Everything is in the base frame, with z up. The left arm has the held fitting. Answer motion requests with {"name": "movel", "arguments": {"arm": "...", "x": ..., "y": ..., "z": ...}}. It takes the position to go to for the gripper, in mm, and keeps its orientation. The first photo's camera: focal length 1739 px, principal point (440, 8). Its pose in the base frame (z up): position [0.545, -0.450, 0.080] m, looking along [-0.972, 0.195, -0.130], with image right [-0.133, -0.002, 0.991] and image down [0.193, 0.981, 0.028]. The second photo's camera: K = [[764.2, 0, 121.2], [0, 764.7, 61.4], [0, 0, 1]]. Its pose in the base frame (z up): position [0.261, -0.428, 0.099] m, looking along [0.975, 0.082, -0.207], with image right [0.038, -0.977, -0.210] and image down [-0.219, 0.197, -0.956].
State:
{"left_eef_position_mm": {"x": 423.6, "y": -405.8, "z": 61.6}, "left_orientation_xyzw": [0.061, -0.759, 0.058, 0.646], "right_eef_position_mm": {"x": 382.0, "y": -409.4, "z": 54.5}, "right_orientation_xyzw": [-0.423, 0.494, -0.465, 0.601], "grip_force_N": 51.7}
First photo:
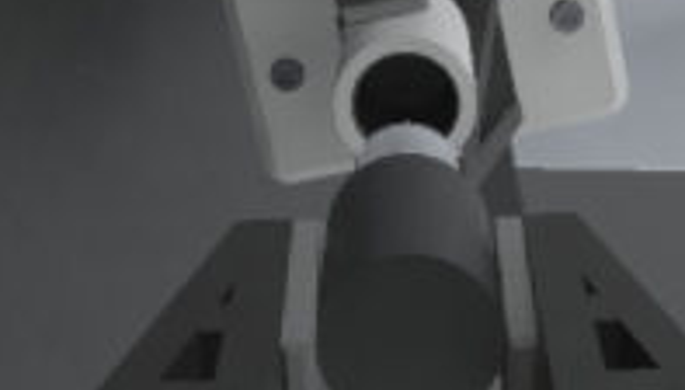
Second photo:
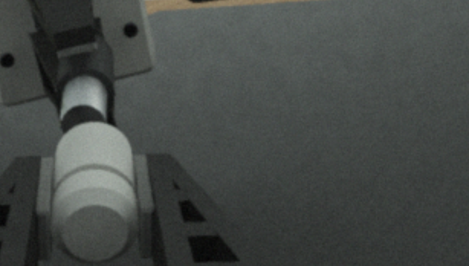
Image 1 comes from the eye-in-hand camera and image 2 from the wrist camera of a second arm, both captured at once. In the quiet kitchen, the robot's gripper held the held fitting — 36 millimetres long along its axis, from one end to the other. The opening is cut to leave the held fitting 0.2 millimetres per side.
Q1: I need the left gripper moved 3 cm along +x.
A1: {"name": "movel", "arguments": {"arm": "left", "x": 453.6, "y": -405.8, "z": 61.6}}
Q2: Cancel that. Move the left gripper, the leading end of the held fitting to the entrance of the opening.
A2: {"name": "movel", "arguments": {"arm": "left", "x": 410.1, "y": -408.4, "z": 59.4}}
